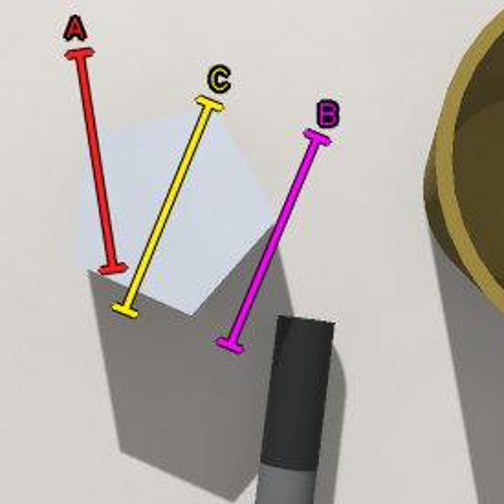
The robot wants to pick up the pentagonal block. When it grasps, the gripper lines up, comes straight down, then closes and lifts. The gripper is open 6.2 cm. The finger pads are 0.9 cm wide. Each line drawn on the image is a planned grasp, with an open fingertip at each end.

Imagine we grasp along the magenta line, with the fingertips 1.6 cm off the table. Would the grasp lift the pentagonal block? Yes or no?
No
